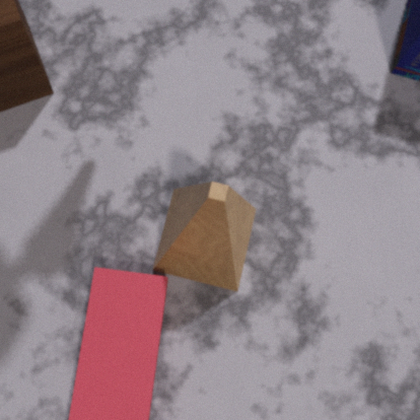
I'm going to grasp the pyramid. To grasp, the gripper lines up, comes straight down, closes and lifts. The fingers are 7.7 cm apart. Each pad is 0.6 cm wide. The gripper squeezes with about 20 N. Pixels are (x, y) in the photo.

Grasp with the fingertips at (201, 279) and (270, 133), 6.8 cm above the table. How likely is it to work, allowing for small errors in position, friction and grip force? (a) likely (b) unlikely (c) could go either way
c
